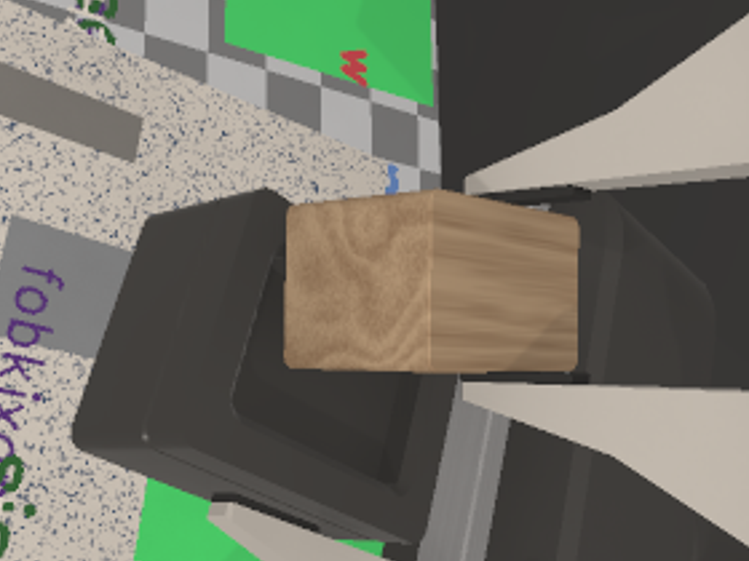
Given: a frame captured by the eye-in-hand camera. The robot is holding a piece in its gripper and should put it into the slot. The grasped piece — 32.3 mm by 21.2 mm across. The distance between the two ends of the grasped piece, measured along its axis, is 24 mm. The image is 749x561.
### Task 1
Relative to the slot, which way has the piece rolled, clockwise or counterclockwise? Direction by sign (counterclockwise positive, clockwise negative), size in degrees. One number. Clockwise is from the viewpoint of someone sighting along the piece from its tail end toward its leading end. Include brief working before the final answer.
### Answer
Across its leading end, its midline runs from (369, 367) to (371, 216)
Matched to the slot, that would run from (348, 361) to (391, 225)
So it's rolled about 23° counterclockwise
Final answer: 23
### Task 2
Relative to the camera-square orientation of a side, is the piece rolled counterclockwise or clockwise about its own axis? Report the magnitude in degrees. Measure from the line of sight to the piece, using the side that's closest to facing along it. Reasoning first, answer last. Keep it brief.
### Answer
Across its leading end, its midline runs from (369, 367) to (371, 216)
Square to the camera, that would run from (373, 367) to (367, 216)
So it's rolled about 4° clockwise
Final answer: Clockwise, 4 deg
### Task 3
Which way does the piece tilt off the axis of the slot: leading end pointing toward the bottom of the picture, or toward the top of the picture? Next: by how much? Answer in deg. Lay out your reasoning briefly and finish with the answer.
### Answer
Leading end at (370, 292)
20 mm back along its center line: (485, 288)
If it were straight, that would be at (485, 276)
The difference has a component of 12.1 px toward the bottom of the picture
At about 7.77 px/mm, that's 12.1 / 7.77 = 1.6 mm
Its tail end leans asin(1.6 / 20) = 5° that way, so its leading end points toward the top of the picture
Final answer: Up, 5 deg
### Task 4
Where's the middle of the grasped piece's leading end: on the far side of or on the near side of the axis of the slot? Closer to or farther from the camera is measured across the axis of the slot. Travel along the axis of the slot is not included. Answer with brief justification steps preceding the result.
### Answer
Leading end at (370, 292), slot at (346, 376)
Gap along the axis ≈ 1.3 mm
Pushed straight in, it lands at (363, 293)
Its miss has a component of 25.9 px to the far side
Scale that way ≈ 4.95 px/mm
Offset = 25.9 / 4.95 = 5.2 mm
Final answer: Far side
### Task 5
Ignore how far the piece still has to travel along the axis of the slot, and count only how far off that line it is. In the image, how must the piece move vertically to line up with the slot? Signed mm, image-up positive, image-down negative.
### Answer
-11.2 mm
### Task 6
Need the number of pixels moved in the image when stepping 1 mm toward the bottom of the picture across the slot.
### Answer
7.3
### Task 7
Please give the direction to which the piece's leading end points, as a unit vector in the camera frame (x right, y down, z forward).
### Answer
[-0.79, 0.01, 0.61]
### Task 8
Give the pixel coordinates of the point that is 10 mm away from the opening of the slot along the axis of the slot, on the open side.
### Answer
(401, 371)
